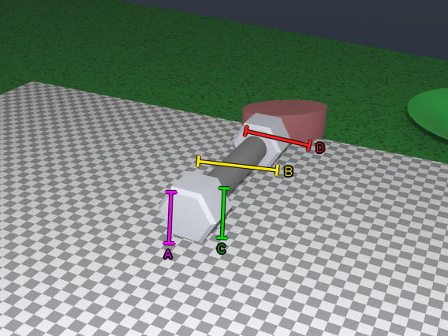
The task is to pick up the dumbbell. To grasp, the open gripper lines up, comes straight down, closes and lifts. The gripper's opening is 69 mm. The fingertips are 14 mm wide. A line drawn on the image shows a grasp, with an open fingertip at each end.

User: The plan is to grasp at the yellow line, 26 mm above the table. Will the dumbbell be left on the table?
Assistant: Yes
